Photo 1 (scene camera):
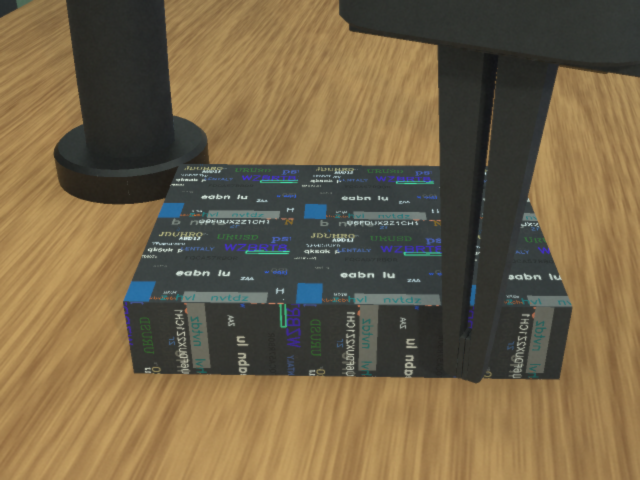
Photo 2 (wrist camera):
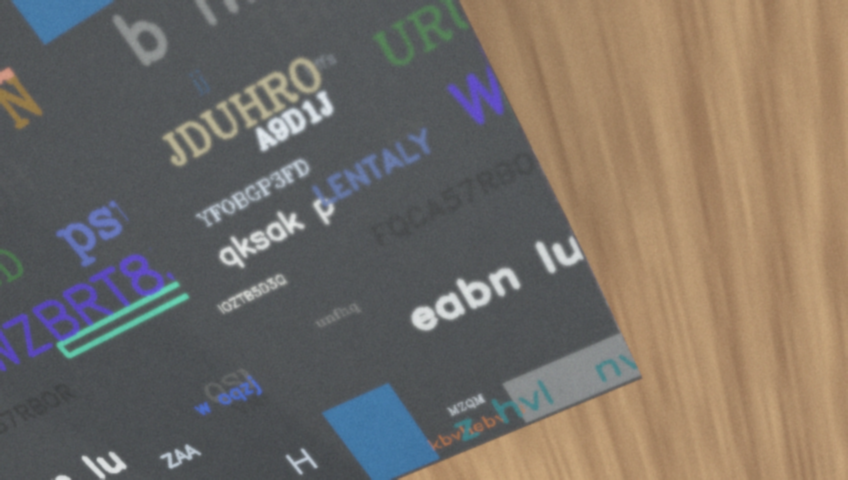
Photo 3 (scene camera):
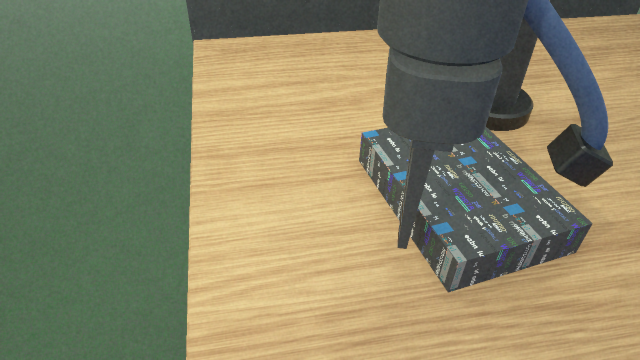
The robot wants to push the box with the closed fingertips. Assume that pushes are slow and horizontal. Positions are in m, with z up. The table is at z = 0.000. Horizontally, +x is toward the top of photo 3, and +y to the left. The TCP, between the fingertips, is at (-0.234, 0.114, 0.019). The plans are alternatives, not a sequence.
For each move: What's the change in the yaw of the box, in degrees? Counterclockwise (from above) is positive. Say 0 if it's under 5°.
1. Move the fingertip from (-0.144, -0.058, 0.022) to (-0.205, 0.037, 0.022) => -32
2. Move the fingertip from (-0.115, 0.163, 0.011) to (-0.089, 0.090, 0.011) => -21
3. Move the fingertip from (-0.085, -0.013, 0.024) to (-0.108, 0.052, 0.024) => 20
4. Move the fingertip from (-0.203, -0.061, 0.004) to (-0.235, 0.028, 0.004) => -29
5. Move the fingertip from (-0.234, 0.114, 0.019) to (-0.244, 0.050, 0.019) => 22
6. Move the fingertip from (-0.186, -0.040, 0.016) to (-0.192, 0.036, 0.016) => -24
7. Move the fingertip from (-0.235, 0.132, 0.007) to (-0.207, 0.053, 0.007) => 20
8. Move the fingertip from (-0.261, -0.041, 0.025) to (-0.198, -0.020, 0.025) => 12
